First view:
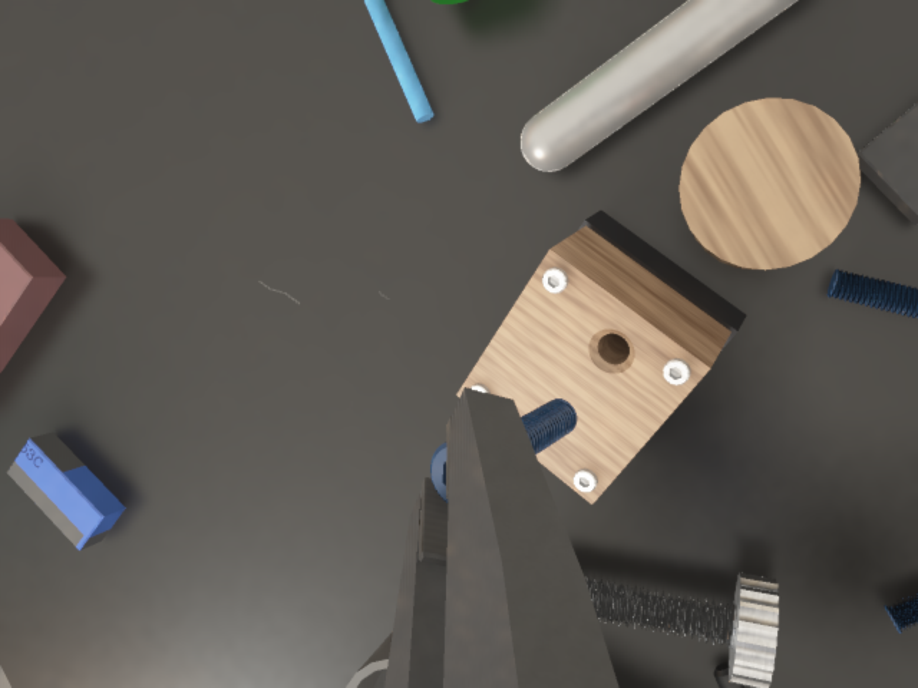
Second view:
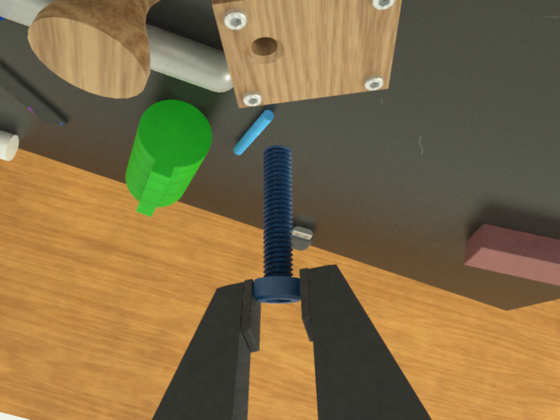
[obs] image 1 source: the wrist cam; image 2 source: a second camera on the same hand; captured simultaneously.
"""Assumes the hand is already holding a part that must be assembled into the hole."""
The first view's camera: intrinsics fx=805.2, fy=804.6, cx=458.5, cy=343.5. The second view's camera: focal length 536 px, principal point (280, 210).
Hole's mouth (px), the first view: (611, 351)
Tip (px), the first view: (560, 416)
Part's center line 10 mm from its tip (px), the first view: (539, 428)
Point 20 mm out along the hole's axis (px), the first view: (584, 382)
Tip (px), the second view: (277, 150)
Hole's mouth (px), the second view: (264, 51)
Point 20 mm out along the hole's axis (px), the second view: (270, 104)
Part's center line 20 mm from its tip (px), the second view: (277, 220)
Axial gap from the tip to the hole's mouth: 36 mm
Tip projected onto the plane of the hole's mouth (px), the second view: (266, 48)
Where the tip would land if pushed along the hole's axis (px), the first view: (613, 355)

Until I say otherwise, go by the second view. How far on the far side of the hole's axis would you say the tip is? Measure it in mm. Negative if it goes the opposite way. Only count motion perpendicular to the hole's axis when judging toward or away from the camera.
-1

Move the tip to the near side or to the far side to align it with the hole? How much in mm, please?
1 mm to the far side

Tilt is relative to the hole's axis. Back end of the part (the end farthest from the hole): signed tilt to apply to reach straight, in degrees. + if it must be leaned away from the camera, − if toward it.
-8°

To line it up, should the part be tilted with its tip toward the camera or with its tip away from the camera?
Tilt it 8° with its tip away from the camera.

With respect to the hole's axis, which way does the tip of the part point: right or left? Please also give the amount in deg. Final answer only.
5° right

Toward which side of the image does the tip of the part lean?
Right

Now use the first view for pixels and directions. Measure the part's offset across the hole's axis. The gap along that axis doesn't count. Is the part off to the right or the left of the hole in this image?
The right

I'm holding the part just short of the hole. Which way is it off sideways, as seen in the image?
Right.
